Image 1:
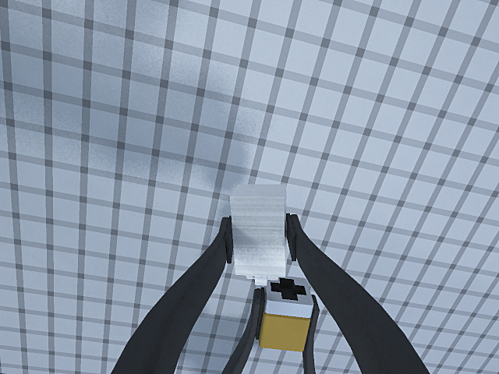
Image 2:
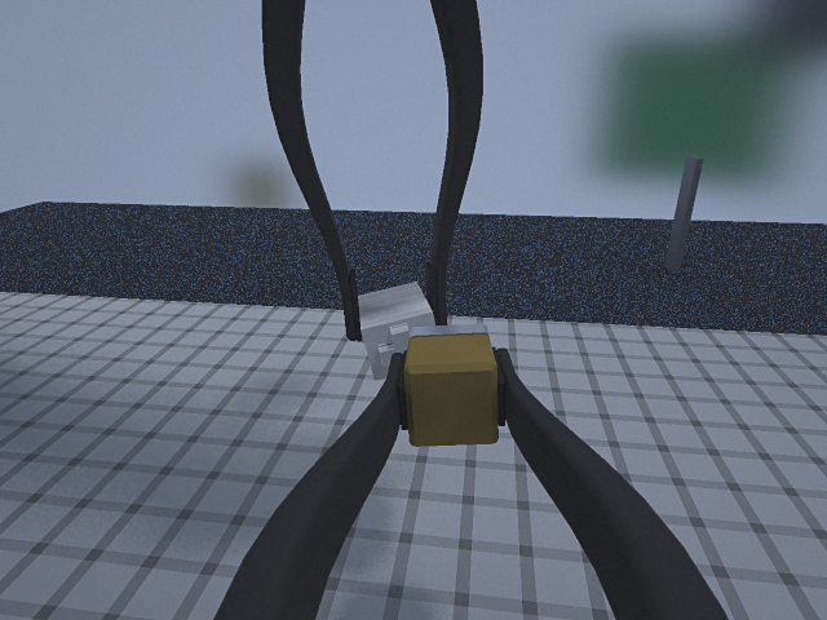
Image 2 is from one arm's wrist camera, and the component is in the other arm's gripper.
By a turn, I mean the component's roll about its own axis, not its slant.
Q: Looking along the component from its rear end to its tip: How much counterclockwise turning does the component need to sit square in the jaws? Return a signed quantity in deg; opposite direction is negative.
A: 8.4
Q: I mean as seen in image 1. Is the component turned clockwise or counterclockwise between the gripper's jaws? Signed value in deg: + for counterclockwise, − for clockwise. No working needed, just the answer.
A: -8.4
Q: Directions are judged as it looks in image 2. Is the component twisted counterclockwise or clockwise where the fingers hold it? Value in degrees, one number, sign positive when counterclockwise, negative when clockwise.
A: 8.4
